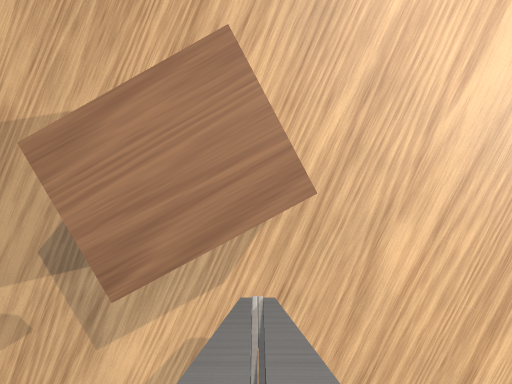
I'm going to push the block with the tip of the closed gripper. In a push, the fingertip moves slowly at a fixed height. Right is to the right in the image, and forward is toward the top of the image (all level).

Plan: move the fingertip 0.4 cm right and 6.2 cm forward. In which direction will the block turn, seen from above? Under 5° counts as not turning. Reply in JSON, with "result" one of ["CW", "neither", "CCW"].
{"result": "CCW"}

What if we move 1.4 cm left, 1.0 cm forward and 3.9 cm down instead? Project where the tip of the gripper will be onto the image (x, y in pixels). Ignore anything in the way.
(224, 245)

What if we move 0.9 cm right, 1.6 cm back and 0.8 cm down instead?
(284, 342)
